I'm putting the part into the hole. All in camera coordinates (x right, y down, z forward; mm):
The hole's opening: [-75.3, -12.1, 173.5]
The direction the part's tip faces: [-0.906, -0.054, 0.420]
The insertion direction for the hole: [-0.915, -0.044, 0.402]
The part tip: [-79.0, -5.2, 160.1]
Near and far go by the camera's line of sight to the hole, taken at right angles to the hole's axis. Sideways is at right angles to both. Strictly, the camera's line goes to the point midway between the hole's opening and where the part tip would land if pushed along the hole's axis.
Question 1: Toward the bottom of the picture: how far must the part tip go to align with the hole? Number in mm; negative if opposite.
-6.4
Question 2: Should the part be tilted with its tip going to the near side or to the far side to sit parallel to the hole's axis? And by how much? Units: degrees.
1° to the near side
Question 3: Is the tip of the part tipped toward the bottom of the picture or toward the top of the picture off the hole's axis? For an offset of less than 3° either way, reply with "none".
none
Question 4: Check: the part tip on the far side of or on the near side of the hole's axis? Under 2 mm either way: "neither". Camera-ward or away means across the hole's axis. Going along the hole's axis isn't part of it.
Near side
